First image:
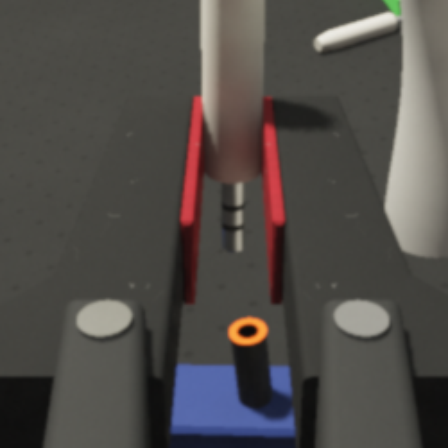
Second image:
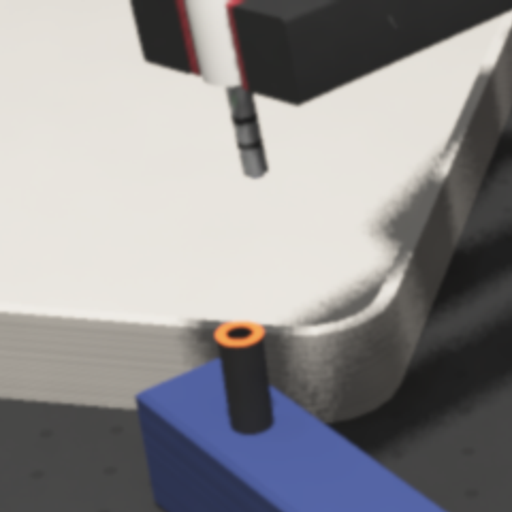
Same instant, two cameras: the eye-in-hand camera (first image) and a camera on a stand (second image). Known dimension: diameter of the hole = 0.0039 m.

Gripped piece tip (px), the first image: [232, 248]
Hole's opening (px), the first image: [247, 331]
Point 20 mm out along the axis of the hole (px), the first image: [236, 235]
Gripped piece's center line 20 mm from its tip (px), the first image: [232, 133]
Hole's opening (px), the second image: [239, 333]
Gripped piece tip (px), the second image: [256, 175]
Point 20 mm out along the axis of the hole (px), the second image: [221, 203]
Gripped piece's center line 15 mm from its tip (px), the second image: [233, 65]
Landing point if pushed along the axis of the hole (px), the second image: [274, 316]
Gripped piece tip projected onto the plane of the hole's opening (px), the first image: [246, 356]
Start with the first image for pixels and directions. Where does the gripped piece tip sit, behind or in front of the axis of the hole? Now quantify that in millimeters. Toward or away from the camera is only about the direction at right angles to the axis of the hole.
6 mm in front
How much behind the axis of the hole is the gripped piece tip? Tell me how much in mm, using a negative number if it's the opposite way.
-6
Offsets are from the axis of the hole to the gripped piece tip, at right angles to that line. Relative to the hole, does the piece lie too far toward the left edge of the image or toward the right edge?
It lies too far toward the left edge.
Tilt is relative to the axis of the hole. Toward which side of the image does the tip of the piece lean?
Left
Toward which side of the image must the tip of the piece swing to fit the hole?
Right
